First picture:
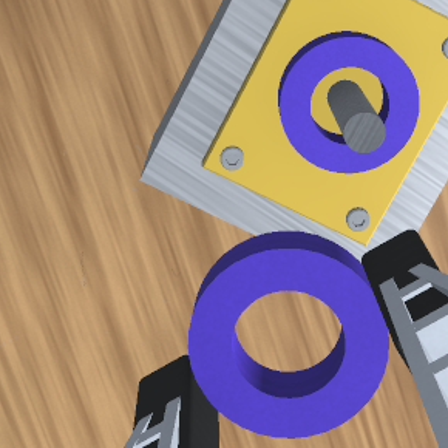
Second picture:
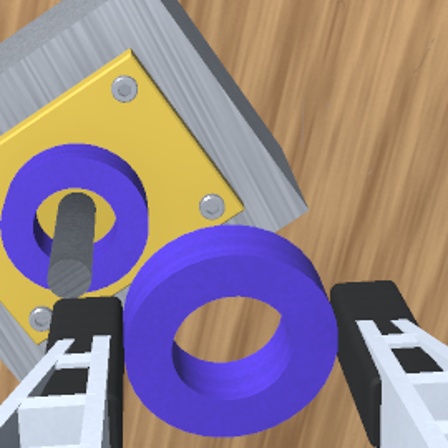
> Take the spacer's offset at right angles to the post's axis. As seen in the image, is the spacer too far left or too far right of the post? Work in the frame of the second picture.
Too far right
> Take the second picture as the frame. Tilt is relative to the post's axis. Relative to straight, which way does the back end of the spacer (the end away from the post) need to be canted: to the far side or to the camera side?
Camera side
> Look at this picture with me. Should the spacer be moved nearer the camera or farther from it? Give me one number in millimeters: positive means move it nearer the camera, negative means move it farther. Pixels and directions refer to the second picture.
-11.4 mm
